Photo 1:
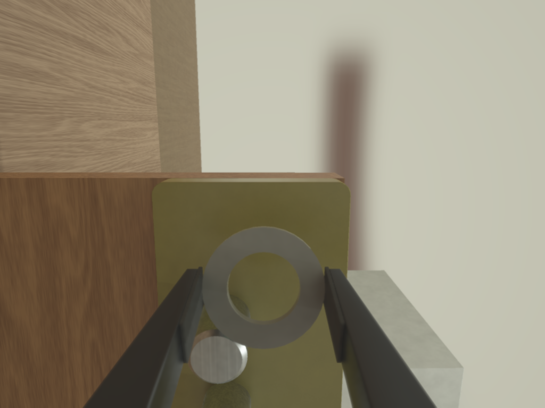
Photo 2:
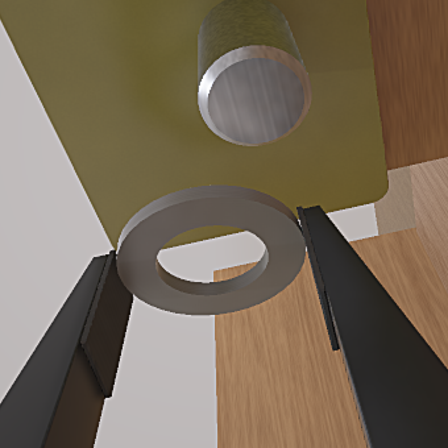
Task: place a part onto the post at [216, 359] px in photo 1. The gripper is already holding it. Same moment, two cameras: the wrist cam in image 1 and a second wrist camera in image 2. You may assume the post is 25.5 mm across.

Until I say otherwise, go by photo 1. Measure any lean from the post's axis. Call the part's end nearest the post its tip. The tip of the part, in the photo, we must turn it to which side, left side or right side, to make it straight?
left

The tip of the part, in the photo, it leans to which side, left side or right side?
right

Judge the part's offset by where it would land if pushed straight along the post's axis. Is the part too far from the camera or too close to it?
Too close to the camera, by 37 mm.

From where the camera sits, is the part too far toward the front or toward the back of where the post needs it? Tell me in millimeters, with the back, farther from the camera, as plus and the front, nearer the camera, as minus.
-37 mm

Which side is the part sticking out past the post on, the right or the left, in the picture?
right

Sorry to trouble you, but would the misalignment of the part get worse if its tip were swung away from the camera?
Yes

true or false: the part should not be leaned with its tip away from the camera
true
